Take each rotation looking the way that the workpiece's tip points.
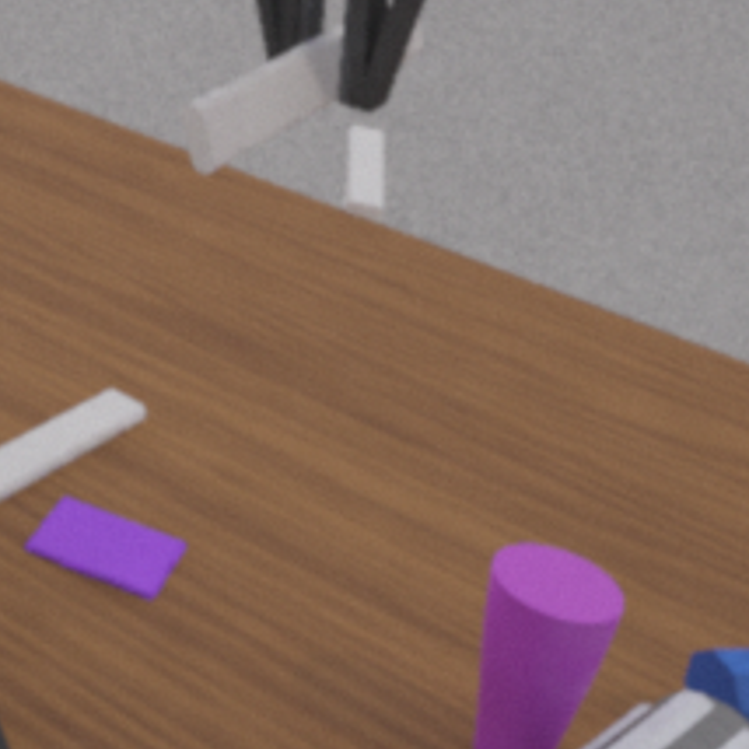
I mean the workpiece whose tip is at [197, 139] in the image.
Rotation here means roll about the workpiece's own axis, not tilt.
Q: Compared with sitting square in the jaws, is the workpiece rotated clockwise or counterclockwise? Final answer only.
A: Clockwise
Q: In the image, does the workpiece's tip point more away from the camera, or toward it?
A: Toward
